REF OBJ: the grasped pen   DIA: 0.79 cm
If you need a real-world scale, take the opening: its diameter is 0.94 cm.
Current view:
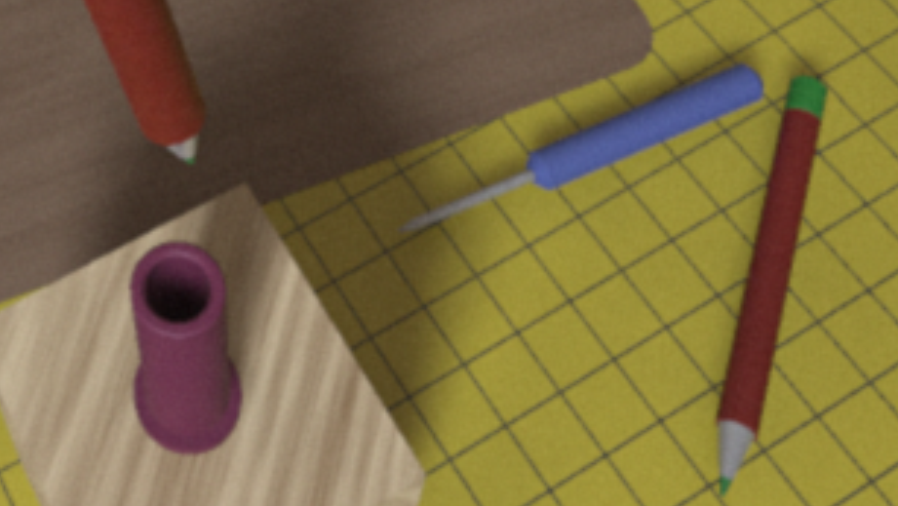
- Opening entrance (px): (177, 287)
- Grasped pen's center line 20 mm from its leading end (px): (160, 85)
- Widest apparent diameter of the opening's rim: 67 px
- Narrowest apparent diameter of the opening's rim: 65 px
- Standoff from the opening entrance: 43.1 mm
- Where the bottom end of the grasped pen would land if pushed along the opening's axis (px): (200, 296)

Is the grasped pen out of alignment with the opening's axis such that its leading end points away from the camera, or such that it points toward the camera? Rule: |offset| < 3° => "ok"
ok

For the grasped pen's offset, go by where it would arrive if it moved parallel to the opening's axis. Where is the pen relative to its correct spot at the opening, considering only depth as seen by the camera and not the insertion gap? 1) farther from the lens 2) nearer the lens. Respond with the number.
2

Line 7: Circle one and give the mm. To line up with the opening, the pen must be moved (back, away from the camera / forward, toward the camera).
Back, away from the camera, 1.5 mm
